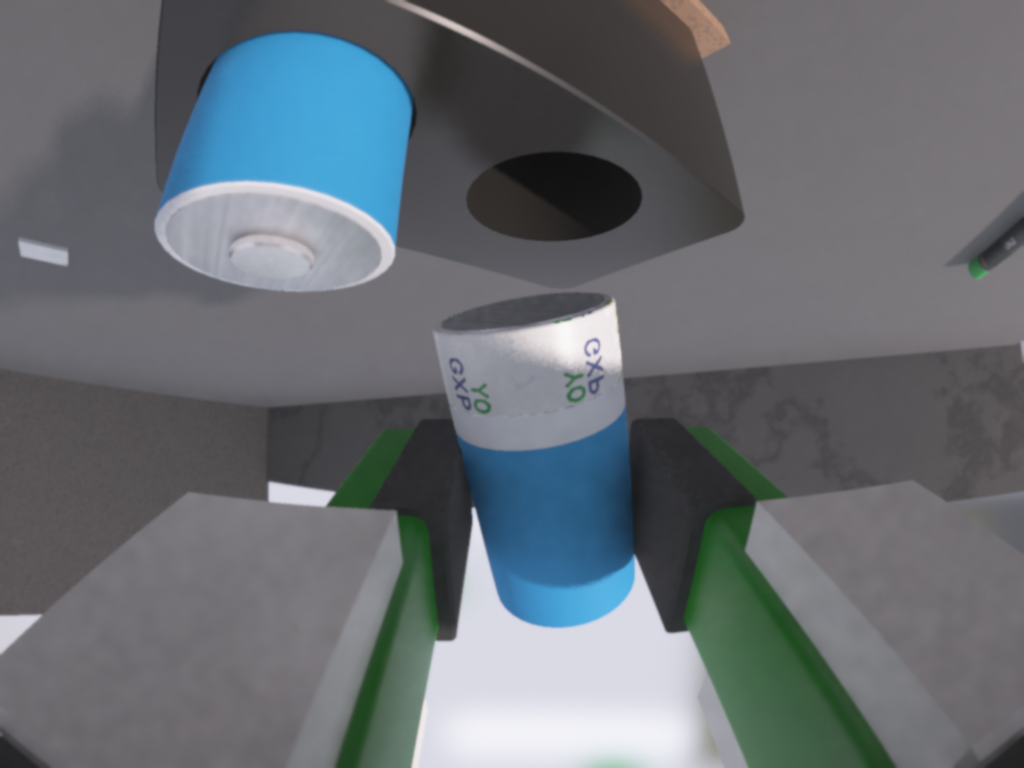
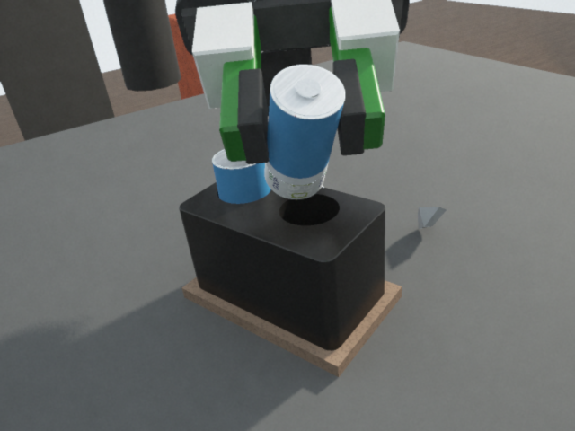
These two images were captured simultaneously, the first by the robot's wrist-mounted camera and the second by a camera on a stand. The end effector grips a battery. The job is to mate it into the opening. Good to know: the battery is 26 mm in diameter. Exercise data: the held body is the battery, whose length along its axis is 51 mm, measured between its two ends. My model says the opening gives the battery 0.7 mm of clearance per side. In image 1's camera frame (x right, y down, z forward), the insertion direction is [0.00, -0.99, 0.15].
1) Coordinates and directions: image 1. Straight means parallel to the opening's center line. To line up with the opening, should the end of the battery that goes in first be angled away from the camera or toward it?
away
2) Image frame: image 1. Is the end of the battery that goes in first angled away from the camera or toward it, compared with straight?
toward
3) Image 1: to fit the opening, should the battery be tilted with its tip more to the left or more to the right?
right
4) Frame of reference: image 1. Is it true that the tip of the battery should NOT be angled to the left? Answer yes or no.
yes
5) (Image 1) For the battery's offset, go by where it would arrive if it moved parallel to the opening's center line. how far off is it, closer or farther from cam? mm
closer, 0.7 mm
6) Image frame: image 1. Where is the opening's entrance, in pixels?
(554, 203)
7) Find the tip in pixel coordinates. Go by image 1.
(522, 308)
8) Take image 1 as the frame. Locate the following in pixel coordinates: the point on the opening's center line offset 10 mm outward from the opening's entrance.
(556, 261)
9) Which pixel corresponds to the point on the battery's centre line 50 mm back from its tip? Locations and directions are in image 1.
(565, 577)
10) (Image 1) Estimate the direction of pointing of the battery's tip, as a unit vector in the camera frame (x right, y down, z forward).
[-0.17, -0.93, -0.31]
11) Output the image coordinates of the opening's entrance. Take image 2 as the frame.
(309, 208)
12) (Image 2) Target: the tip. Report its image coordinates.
(294, 174)
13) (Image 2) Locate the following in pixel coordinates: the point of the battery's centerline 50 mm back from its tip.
(308, 90)
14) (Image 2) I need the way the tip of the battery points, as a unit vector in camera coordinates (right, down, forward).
[-0.08, 0.51, 0.85]
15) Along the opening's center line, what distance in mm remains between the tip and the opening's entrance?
17.7 mm
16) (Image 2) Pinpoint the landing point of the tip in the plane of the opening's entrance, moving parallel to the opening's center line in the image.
(297, 209)
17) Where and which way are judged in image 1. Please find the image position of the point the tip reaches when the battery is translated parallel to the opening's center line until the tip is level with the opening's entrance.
(521, 201)
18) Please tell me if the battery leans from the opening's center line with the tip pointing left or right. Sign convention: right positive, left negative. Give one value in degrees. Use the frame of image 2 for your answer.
-9
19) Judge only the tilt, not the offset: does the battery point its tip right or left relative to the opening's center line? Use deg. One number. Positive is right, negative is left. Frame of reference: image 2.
-9
